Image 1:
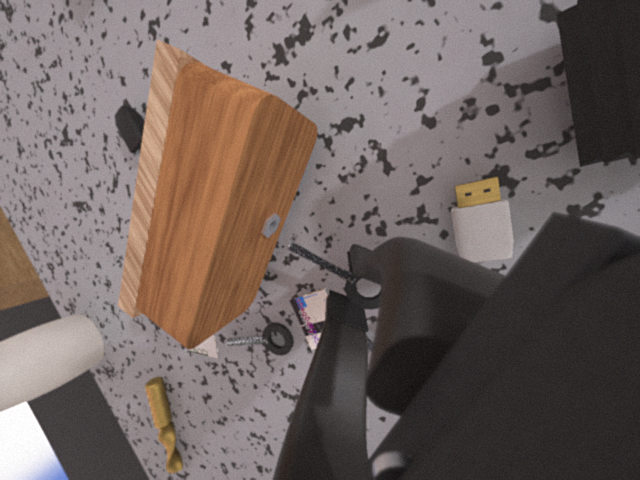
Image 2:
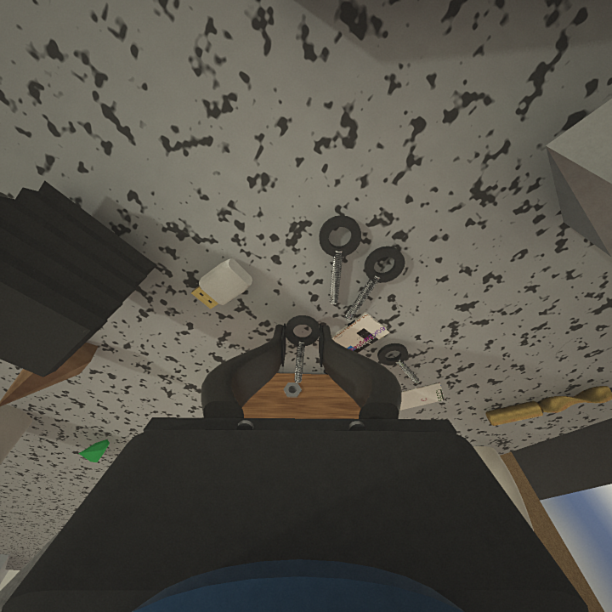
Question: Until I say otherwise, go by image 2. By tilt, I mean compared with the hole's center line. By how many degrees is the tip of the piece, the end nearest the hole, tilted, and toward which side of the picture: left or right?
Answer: 2° to the left
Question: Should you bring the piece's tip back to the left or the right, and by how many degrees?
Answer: The right, 2°
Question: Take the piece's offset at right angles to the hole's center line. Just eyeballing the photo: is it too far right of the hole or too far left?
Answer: It's too far right.
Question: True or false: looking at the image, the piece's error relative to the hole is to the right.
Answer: True
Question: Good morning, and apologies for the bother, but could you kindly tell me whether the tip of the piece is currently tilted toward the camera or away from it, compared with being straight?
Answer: Toward
